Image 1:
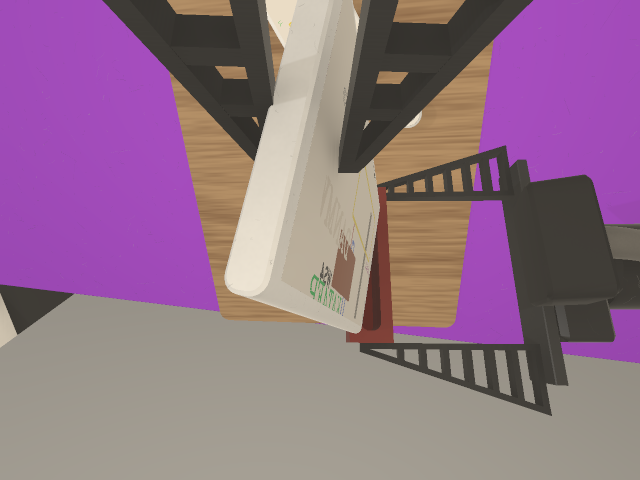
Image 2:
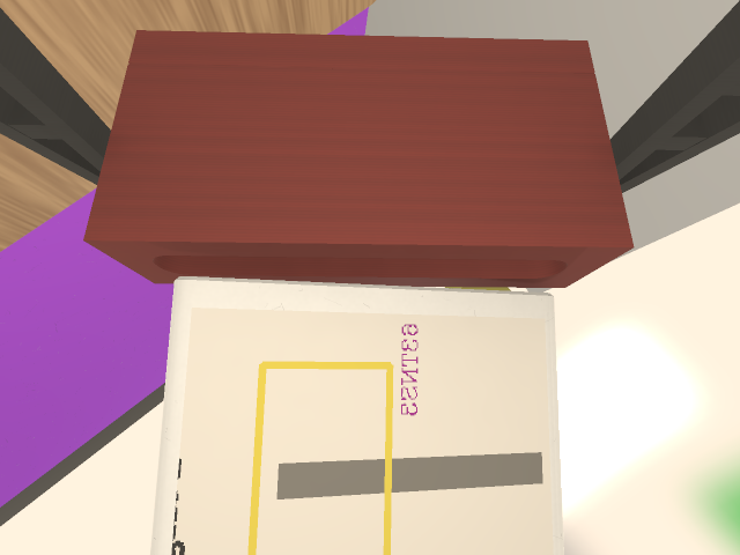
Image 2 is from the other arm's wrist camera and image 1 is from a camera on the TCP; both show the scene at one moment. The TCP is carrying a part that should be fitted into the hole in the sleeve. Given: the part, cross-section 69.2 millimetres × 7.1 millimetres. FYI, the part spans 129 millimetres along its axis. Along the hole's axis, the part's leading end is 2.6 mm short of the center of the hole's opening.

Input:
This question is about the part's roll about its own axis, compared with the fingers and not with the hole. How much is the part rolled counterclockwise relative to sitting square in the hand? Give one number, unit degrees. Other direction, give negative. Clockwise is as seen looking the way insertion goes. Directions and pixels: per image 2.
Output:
-10.6
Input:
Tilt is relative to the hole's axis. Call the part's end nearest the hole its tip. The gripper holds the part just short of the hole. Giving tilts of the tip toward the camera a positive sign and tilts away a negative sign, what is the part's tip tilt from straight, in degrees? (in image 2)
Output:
+10.7°
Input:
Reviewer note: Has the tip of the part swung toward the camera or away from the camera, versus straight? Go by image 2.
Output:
The tip has swung 10.7° toward the camera.
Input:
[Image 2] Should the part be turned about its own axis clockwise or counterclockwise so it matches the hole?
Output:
Counterclockwise
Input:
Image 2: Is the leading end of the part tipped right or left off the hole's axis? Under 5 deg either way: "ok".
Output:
ok
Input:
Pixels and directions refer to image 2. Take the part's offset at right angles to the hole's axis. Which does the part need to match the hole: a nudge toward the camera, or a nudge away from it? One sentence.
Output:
It needs a nudge toward the camera.
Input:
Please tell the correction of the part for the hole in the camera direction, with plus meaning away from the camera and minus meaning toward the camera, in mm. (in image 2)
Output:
-2.9 mm
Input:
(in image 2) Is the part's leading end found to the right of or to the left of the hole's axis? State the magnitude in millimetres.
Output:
Right, 3.2 mm
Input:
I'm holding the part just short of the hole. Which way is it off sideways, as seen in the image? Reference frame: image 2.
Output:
Right.
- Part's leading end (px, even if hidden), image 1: (364, 264)
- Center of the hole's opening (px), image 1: (368, 259)
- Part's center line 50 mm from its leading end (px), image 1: (352, 234)
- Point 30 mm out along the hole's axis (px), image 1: (376, 244)
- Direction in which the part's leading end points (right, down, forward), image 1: [0.21, 0.30, 0.93]
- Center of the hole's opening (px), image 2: (362, 268)
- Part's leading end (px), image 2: (380, 286)
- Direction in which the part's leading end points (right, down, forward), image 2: [0.02, -0.99, 0.13]
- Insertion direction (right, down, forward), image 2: [0.00, -0.95, 0.31]
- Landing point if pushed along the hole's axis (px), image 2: (380, 273)
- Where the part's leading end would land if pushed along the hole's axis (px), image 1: (363, 265)
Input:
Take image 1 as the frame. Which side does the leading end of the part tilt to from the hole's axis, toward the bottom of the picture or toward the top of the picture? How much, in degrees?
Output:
Down, 0.9 deg
